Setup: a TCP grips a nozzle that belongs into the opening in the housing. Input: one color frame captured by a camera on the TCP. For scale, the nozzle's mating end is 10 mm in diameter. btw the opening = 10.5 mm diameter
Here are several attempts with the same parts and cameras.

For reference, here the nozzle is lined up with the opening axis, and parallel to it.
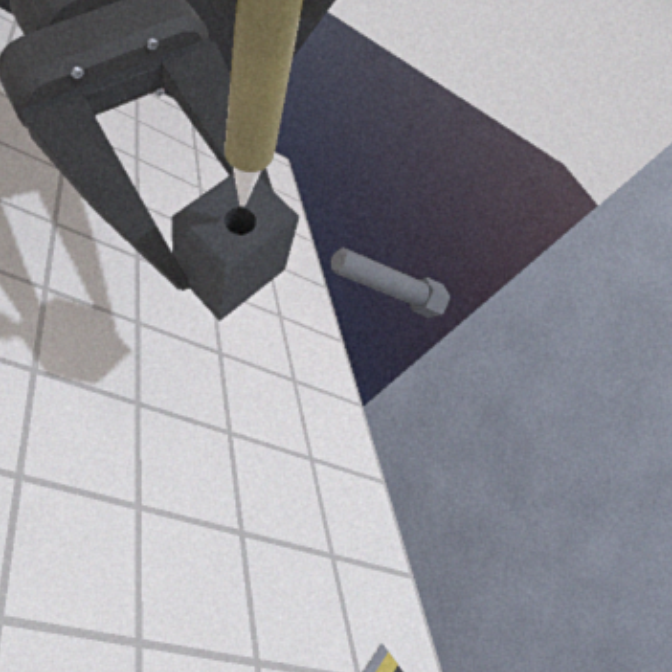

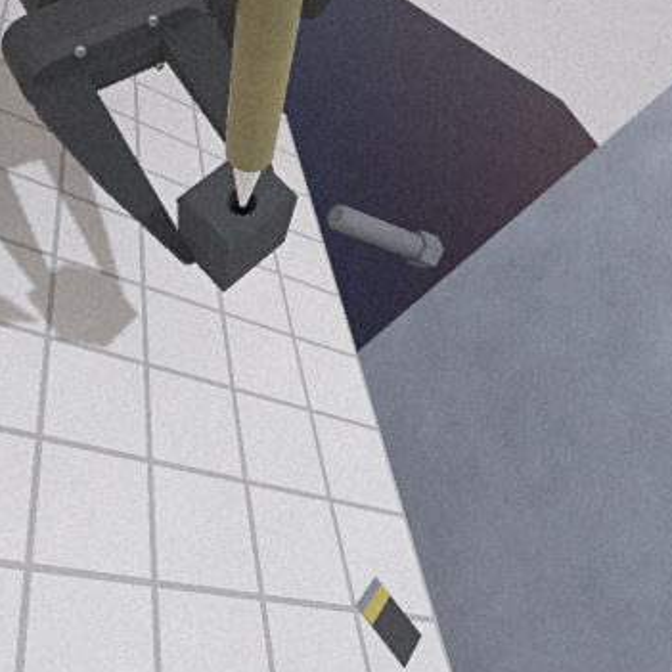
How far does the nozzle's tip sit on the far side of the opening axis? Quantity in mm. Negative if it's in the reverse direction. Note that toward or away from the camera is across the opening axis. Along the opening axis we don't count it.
-10.7
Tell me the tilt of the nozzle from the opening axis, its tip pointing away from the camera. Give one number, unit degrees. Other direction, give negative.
-5

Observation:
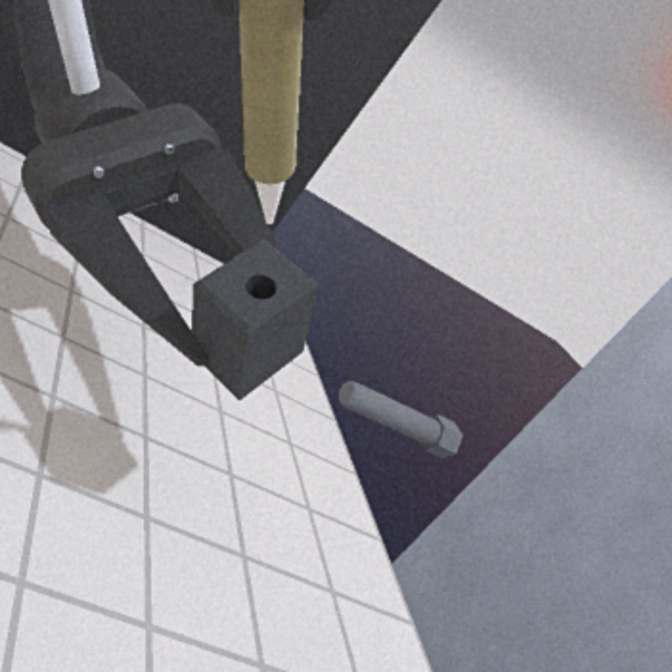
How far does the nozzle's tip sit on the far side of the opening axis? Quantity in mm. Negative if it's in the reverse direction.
3.4
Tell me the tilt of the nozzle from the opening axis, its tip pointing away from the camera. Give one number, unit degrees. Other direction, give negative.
10
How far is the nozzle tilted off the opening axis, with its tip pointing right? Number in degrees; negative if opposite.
4

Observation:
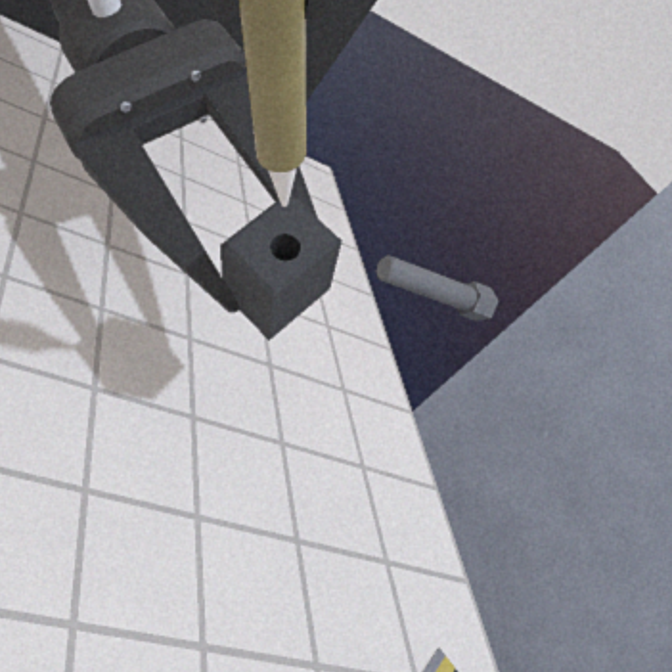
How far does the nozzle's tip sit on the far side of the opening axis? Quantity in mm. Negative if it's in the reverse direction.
0.8
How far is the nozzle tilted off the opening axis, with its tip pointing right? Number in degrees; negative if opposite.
5
